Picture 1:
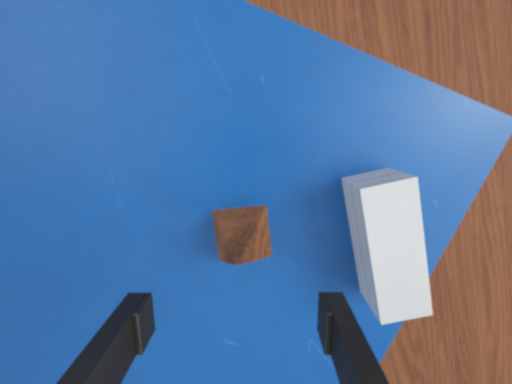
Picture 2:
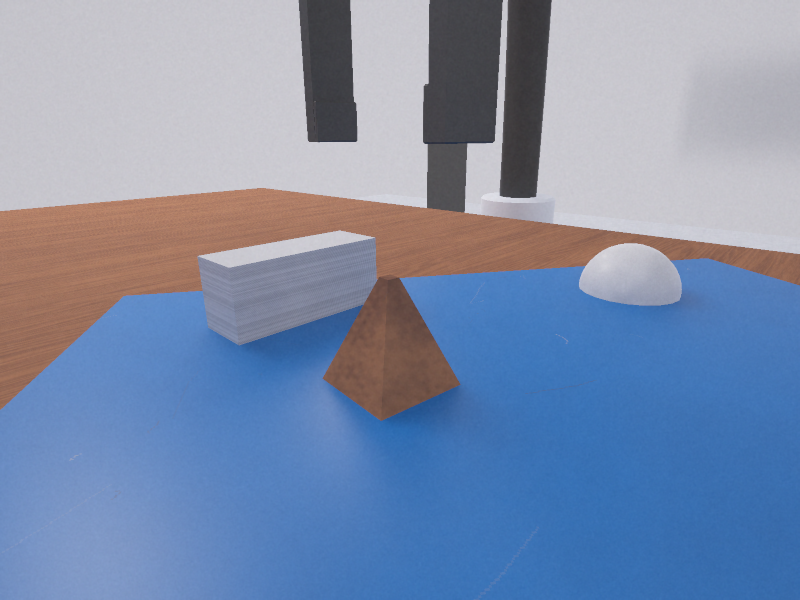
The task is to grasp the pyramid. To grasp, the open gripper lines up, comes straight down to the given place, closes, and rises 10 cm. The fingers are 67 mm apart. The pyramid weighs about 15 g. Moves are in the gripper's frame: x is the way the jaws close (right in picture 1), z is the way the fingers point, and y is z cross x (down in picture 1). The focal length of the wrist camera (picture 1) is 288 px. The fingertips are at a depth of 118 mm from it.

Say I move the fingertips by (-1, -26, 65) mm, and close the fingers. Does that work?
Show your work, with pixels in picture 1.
Open fingertips: (186, 207) and (295, 206)
Their height above the table: 24 mm
Way in: clear.
Between the pads: nothing. They close 6 mm to the side of it.
Answer: No

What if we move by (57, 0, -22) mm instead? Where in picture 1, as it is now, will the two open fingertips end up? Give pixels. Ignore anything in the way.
(302, 352) and (505, 352)

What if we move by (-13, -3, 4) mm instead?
(126, 299) and (284, 298)

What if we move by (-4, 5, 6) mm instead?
(150, 313) and (304, 313)

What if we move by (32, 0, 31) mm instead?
(237, 273) and (368, 273)
